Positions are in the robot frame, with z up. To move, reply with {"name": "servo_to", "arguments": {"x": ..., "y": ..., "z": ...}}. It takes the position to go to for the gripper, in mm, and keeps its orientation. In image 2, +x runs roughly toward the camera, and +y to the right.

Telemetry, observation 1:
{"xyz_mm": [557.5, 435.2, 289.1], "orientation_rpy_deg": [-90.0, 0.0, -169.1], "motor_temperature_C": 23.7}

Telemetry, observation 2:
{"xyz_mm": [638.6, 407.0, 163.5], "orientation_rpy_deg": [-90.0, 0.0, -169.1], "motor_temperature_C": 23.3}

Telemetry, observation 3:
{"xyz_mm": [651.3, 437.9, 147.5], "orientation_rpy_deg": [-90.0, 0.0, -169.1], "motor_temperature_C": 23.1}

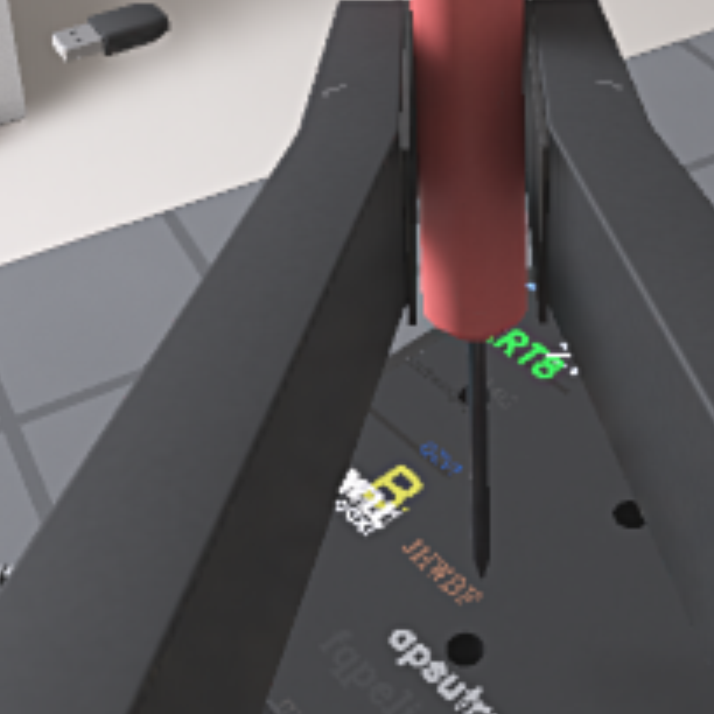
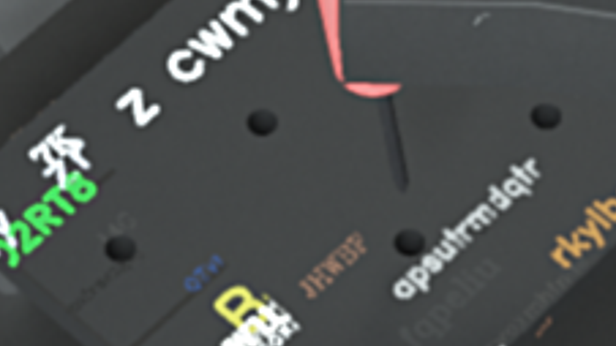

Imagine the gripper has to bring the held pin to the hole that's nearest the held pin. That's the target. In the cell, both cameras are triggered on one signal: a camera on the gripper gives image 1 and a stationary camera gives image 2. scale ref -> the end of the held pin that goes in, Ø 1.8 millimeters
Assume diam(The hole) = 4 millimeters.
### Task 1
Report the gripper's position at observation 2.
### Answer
[638.6, 407.0, 163.5]
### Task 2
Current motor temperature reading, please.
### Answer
23.1 C
